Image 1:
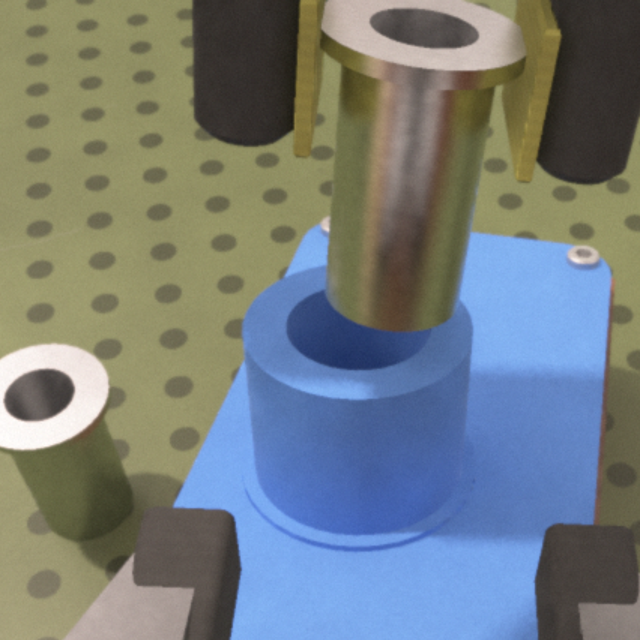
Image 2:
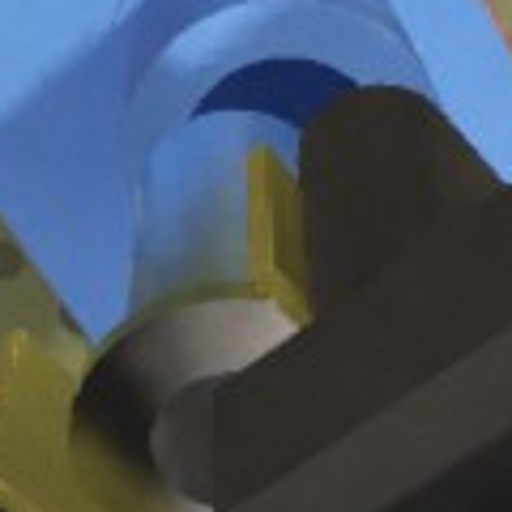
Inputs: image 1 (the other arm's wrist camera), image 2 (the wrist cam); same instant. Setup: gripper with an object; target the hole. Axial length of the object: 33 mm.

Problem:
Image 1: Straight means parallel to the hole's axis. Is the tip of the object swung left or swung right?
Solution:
It's swung left.
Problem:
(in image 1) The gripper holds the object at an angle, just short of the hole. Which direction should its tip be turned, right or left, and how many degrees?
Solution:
Right, 5.1 degrees
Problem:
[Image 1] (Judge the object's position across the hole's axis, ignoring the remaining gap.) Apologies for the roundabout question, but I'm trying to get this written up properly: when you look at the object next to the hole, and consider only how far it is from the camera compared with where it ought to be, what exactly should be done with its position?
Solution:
Move it farther from the camera
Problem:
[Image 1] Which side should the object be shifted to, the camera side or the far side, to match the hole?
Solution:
The far side, 2 mm.
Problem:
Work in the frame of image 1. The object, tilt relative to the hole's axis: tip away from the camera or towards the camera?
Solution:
towards
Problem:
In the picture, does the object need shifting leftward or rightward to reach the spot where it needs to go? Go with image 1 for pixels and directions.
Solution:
It needs shifting leftward.
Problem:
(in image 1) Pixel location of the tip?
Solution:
x=392, y=293
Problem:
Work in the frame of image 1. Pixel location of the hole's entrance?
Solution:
x=358, y=325
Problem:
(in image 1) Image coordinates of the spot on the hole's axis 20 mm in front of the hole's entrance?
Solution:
x=357, y=188
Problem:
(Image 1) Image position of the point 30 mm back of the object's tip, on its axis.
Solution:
x=420, y=58
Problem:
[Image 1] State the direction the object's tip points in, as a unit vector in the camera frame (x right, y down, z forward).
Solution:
[-0.14, 0.76, 0.63]
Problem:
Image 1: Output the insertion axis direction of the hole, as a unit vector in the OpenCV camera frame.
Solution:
[-0.05, 0.74, 0.67]
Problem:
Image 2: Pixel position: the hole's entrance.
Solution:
x=284, y=154
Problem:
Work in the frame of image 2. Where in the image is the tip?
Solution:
x=235, y=196
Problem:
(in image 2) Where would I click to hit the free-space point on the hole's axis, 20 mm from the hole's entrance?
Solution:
x=305, y=252
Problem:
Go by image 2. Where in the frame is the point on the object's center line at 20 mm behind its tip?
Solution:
x=237, y=327
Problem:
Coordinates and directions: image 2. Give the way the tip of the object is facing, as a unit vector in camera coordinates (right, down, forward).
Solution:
[0.01, -0.45, 0.89]
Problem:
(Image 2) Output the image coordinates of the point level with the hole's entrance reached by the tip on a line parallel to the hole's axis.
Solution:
x=232, y=165
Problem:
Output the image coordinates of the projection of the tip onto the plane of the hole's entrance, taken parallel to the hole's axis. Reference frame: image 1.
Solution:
x=391, y=336
